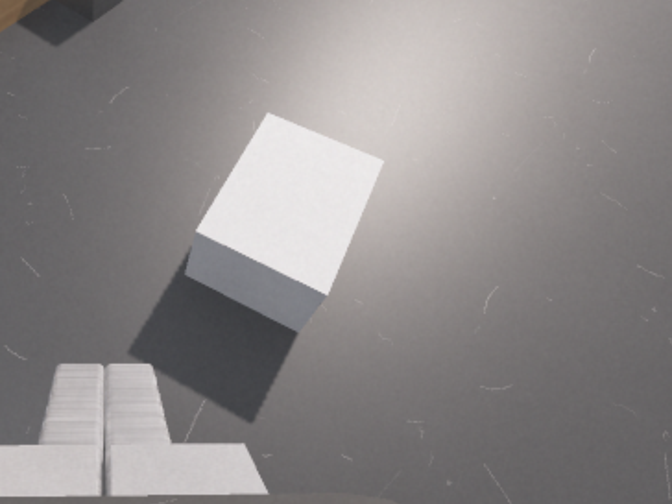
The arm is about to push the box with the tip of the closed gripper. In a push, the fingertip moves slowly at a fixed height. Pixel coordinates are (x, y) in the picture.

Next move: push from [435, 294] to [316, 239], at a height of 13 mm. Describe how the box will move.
It slides along with almost no turn.
